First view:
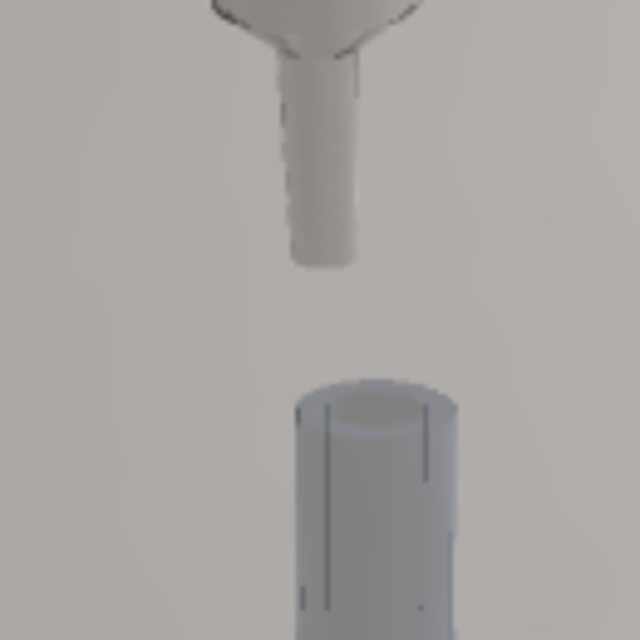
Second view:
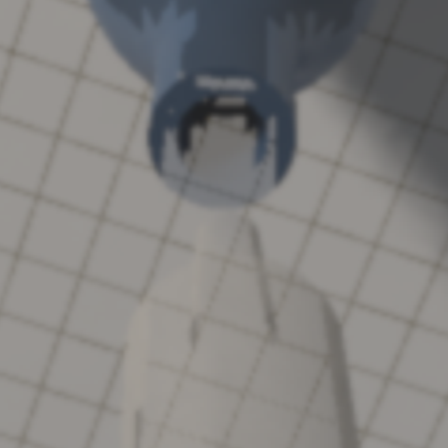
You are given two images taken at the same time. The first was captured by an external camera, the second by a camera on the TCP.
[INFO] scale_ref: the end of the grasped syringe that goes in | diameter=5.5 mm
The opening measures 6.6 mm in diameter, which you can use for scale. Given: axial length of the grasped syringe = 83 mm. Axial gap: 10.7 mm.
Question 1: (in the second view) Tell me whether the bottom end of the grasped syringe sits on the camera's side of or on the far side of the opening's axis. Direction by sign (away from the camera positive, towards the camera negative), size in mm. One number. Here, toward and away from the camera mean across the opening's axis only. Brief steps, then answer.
The second view: tip at [227, 241], opening at [222, 139]
The first view: tip at [324, 256], opening at [376, 408]
Let g be the gap along the axis, d the offset away from the second view's camera, and s the offset to the right in the second view
s ≈ 0.8 mm
In the second view it looks 6.8 mm out along the axis: 0.35 g + 0.94 d - 0.01 s = 6.8
In the first view it looks 10.0 mm out along the axis: 0.93 g + 0.09 d - 0.36 s = 10.0
Solving: g = 10.7 mm, d = 3.2 mm
=> +3.2

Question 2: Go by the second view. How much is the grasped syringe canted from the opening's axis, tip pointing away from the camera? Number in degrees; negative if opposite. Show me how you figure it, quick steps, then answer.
If it were straight, the grasped syringe would be seen about 23° from end-on
It's seen about 24° from end-on
Its tail end leans 24 - 23 = 1° away from the camera, so its tip points towards the camera
=> -1

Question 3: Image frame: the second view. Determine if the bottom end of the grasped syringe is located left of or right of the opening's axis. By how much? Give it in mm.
0.8 mm right
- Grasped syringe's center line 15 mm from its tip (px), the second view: [233, 337]
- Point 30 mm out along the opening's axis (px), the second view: [212, 313]
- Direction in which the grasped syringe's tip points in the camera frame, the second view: [-0.02, -0.50, 0.87]
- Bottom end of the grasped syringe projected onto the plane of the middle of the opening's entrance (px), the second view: [230, 183]
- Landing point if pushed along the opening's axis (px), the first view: [325, 408]

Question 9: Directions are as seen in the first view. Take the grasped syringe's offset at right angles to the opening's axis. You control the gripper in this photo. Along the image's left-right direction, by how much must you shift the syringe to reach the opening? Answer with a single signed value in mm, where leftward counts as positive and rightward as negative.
-3.4 mm

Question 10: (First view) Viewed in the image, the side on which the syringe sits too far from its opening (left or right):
Left
